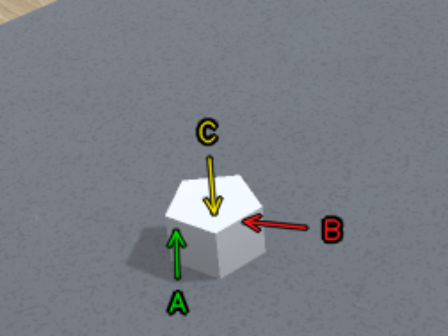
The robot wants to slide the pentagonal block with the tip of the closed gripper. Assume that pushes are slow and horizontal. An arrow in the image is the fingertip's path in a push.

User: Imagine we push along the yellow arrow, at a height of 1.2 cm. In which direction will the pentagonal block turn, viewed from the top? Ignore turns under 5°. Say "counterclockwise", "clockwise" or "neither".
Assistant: neither
